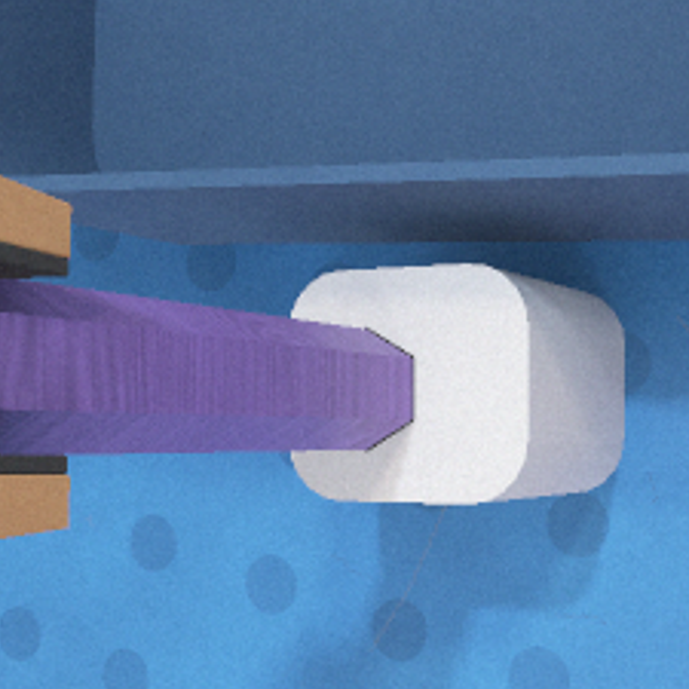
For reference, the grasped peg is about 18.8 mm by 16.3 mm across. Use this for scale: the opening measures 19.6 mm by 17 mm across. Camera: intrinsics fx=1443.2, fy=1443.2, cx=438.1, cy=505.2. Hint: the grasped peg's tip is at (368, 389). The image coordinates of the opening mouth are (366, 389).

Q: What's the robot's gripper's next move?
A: It's lined up and straight, so guide it straight in.
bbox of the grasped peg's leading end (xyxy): [328, 339, 409, 439]
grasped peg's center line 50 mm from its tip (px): (179, 377)
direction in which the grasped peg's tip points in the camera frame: [0.43, -0.04, 0.90]
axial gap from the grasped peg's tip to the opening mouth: 0 mm
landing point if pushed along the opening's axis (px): (368, 389)
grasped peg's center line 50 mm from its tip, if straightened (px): (179, 378)
